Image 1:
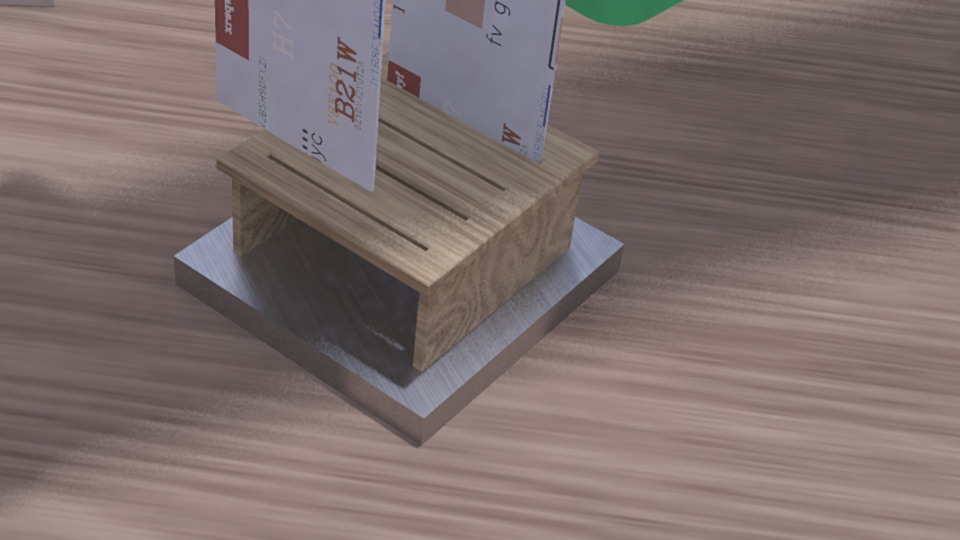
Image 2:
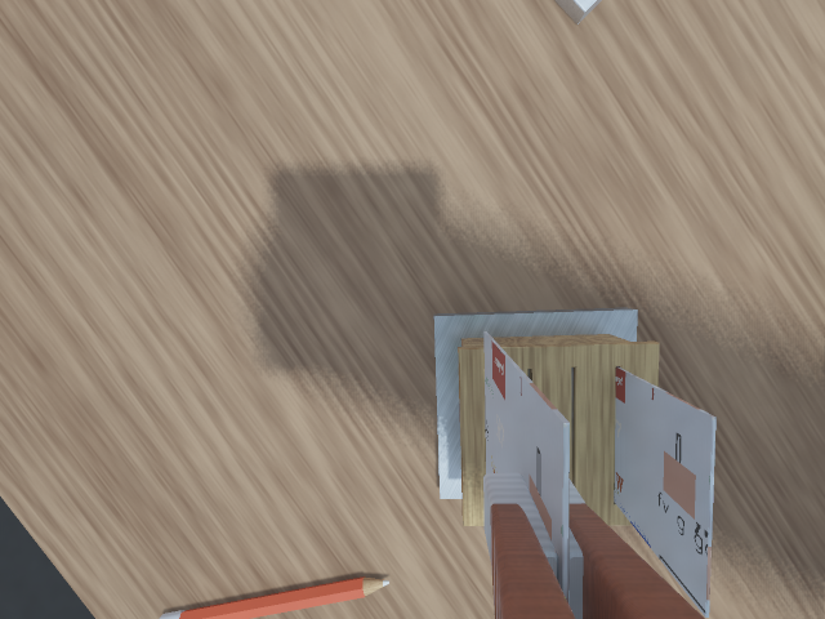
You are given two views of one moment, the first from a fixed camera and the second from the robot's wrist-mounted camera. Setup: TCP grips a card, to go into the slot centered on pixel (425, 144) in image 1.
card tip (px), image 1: x=293, y=144
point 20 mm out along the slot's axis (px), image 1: x=430, y=84
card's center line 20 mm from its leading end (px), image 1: x=294, y=81
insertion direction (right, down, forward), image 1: [-0.09, 0.74, 0.67]
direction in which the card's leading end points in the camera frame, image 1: [-0.09, 0.74, 0.67]
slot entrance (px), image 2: x=574, y=437
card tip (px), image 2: x=486, y=405
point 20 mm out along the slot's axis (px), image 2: x=595, y=462
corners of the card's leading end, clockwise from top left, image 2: x=484, y=335, x=486, y=335, x=488, y=473, x=486, y=473
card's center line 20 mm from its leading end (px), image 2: x=495, y=427
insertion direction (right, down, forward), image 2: [0.05, -0.10, 0.99]
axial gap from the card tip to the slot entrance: 9.8 mm
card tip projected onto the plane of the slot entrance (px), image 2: x=482, y=397
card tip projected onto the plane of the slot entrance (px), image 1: x=293, y=174
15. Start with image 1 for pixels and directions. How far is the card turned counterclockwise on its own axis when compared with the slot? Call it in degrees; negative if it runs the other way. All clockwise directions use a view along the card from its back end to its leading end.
0
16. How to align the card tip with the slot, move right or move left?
right
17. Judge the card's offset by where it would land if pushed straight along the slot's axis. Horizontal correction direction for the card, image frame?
right
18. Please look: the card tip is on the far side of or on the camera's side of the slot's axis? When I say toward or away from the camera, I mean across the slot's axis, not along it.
camera's side
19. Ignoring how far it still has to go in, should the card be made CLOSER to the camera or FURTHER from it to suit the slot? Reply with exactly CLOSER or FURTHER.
FURTHER
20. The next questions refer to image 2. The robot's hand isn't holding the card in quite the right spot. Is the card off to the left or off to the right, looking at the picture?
It's off to the left.
